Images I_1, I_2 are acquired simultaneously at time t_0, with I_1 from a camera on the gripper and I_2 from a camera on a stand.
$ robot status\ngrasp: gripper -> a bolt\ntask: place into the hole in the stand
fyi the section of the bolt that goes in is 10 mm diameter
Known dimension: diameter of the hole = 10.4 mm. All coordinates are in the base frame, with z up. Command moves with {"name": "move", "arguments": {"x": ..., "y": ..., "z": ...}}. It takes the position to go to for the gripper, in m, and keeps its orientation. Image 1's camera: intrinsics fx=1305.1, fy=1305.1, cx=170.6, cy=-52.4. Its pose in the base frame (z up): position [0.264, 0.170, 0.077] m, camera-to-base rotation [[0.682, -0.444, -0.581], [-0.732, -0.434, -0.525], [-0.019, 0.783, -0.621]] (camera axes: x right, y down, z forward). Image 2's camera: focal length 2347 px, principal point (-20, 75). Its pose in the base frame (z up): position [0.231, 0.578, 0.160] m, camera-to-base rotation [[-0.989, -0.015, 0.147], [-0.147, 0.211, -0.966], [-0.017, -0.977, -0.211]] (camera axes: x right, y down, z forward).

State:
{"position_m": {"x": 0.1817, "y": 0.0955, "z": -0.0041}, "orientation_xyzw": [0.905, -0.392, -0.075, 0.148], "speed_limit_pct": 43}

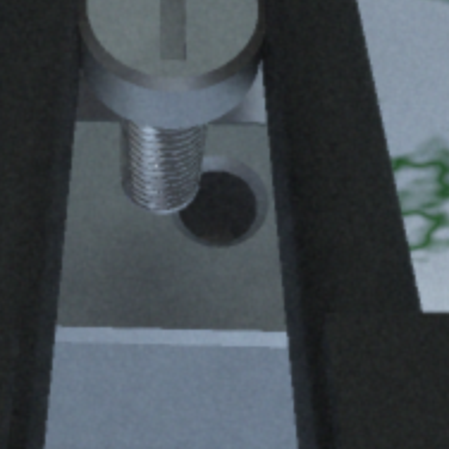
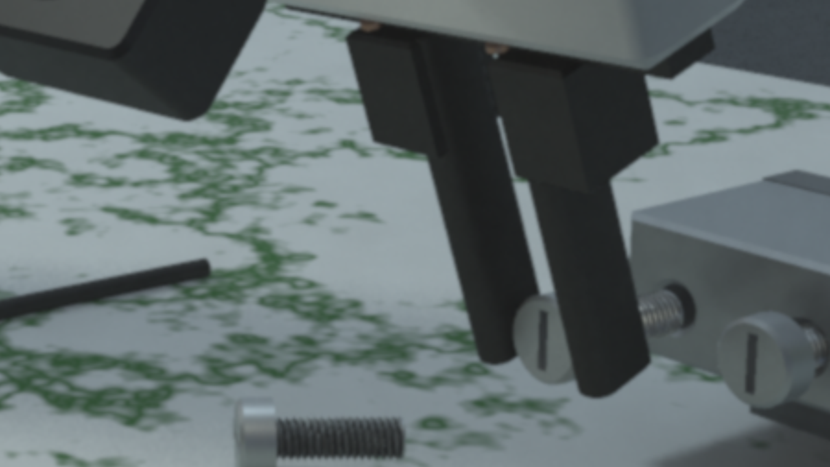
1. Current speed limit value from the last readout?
43%
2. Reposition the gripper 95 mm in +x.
{"name": "move", "arguments": {"x": 0.2767, "y": 0.0955, "z": -0.0041}}
